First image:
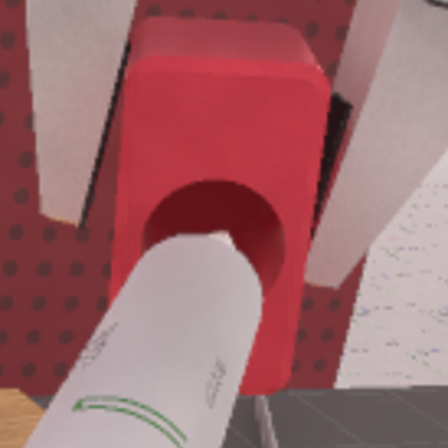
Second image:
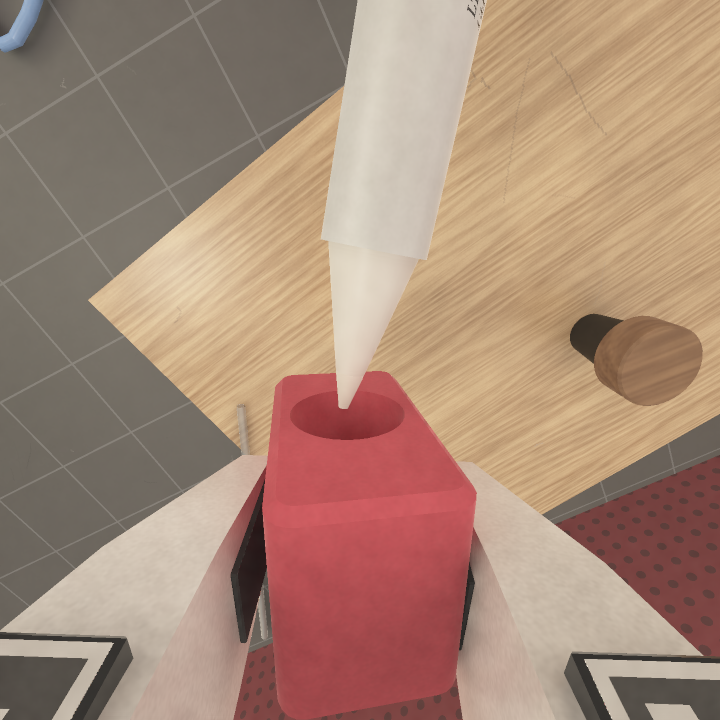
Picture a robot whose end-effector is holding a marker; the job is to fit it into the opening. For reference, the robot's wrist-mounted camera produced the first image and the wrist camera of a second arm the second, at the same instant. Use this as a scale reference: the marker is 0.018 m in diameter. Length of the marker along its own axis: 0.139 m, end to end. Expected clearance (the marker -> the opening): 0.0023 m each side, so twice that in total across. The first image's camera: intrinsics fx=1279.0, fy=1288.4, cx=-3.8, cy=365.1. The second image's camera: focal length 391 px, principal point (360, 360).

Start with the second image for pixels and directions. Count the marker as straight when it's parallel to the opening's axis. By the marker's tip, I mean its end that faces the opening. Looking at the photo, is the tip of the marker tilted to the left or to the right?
To the left.

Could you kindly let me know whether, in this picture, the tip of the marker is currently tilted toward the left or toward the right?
The tip is tilted toward the left.

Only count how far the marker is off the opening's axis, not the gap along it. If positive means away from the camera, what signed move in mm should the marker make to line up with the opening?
+3.2 mm

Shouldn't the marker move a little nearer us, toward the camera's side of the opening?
No

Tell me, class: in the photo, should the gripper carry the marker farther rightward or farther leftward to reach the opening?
It should carry it farther rightward.
